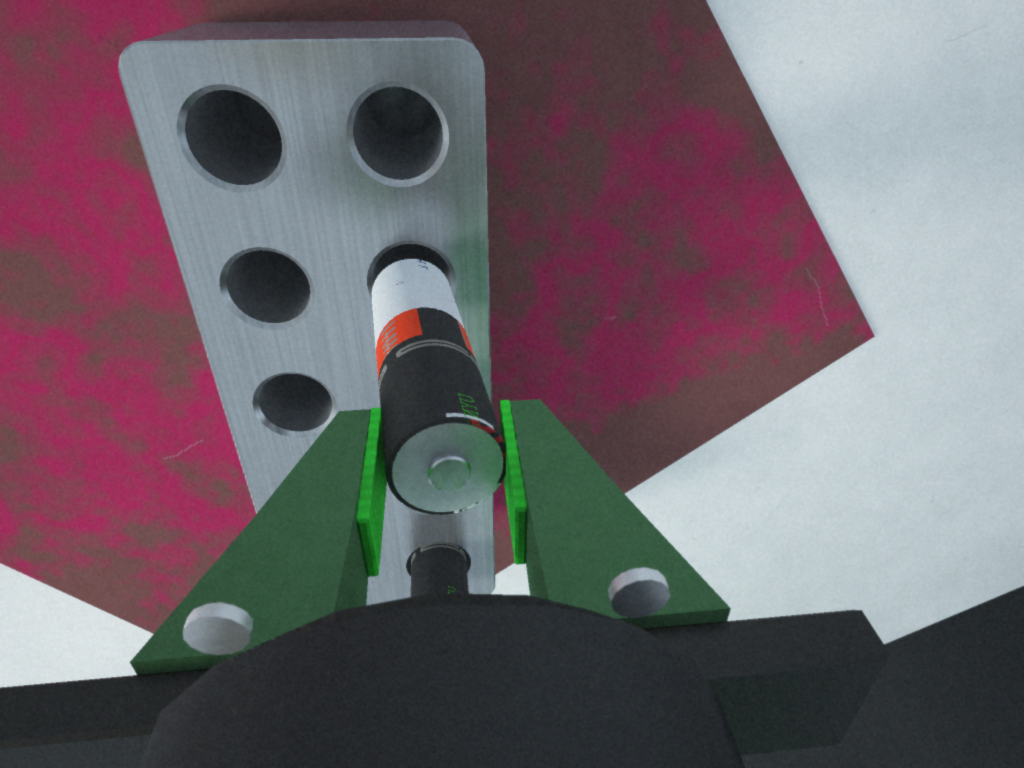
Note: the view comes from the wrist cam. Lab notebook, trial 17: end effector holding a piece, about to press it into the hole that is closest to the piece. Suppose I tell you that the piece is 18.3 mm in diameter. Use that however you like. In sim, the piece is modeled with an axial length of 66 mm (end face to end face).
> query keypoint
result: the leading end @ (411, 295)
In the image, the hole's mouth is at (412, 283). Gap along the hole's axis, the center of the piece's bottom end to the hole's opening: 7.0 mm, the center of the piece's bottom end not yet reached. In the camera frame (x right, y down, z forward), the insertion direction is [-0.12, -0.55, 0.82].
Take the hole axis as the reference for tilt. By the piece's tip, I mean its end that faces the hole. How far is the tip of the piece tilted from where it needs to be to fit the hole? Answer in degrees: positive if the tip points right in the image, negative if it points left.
-5°

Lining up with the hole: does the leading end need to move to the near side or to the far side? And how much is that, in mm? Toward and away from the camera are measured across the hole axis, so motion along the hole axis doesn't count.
0.1 mm to the near side

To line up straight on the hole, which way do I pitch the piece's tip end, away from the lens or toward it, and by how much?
Toward the lens, 3°

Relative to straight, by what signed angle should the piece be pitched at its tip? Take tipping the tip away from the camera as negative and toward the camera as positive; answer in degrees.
+3°

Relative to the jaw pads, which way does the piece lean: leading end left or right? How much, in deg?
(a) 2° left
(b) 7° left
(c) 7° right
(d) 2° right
b

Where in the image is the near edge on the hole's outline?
(413, 245)

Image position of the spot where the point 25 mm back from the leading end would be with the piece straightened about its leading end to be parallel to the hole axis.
(410, 350)

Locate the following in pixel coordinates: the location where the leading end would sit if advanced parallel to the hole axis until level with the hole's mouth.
(412, 283)
